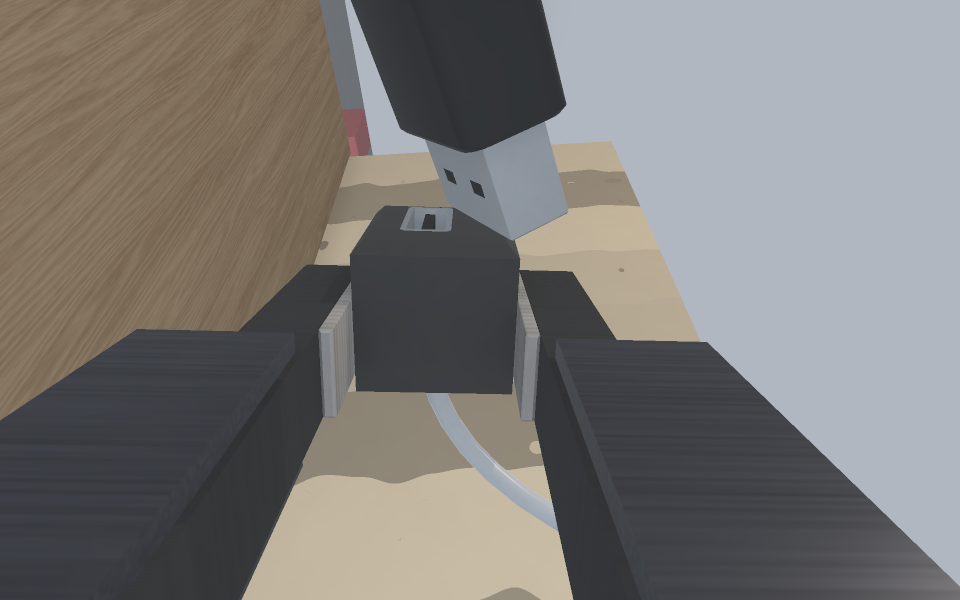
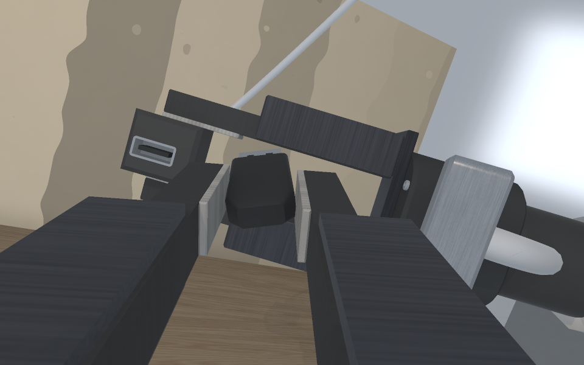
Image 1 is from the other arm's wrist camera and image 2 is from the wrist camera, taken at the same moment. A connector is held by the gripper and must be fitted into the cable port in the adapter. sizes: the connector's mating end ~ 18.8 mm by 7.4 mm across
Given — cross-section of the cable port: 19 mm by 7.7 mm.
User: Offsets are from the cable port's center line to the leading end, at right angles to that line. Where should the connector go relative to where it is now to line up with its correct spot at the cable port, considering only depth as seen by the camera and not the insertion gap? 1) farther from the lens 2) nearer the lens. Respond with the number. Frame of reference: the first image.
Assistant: 1

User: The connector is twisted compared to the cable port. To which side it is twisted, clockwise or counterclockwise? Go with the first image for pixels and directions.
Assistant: Counterclockwise

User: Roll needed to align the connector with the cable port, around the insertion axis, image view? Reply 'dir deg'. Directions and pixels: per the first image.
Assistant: cw 23

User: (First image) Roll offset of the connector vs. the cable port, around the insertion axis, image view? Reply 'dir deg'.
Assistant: ccw 23

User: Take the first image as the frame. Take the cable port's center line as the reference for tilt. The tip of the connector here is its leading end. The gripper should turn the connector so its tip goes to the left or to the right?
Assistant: So the tip goes to the left.

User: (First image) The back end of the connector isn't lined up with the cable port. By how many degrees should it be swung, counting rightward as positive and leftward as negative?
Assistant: +20°

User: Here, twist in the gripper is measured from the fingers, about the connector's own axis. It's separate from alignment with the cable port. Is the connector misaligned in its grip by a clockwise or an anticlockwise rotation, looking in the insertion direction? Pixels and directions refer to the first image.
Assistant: Anticlockwise

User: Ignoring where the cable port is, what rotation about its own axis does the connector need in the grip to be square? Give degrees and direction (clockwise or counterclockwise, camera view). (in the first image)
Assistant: 10° clockwise

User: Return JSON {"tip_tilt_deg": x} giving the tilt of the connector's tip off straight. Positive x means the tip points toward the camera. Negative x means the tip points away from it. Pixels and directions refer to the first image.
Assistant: {"tip_tilt_deg": -9}

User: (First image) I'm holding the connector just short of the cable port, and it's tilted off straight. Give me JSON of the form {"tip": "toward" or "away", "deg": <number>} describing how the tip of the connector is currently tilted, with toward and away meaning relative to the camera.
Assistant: {"tip": "away", "deg": 9}

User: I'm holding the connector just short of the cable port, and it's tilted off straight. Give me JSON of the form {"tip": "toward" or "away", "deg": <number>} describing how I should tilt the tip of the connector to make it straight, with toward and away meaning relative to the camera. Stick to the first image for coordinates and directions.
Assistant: {"tip": "toward", "deg": 9}

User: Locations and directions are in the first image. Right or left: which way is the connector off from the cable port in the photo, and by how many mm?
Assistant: Right, 12 mm

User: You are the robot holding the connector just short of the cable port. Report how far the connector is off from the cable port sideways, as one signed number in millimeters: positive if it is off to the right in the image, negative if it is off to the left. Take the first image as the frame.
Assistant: +12 mm
